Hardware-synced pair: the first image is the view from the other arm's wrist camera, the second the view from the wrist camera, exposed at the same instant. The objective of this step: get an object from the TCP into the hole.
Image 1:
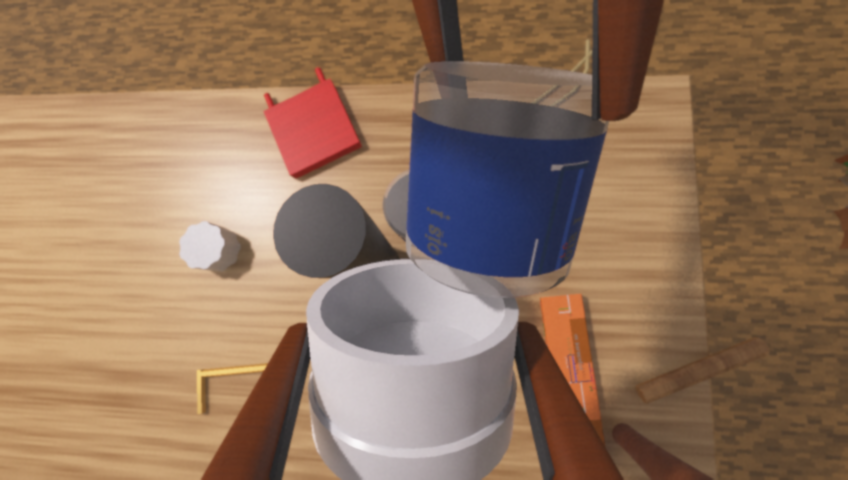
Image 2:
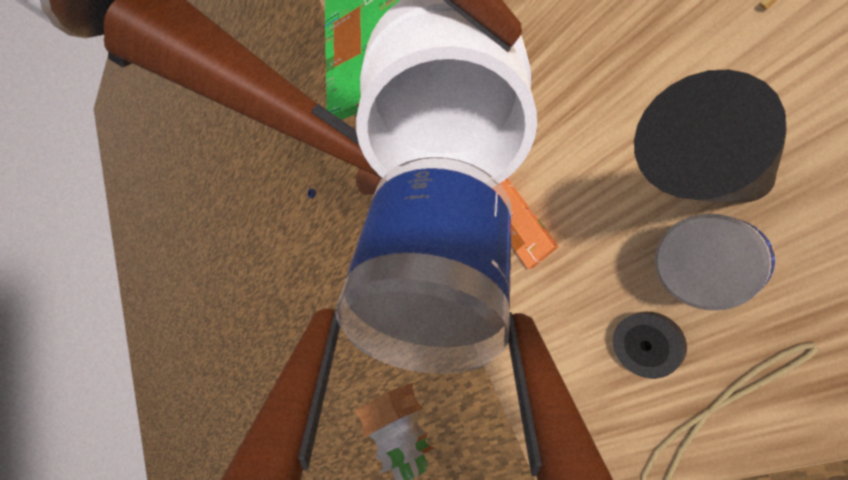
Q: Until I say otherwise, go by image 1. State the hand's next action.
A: Swing the object's back end 4° to the left and 7° away from the viewer, pivoting on its leading end. Move the object 18.6 mm to the left and 13.6 mm toward the viewer. Then guide it straight in.
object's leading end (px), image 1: (485, 255)
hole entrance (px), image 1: (413, 300)
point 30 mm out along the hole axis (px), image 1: (413, 182)
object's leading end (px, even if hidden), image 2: (442, 208)
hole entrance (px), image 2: (445, 134)
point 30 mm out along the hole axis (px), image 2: (447, 208)
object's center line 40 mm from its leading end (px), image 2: (423, 315)
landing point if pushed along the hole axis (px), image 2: (442, 192)
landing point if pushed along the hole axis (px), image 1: (484, 279)

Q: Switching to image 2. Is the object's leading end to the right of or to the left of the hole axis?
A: left

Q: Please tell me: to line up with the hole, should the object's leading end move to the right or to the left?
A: right
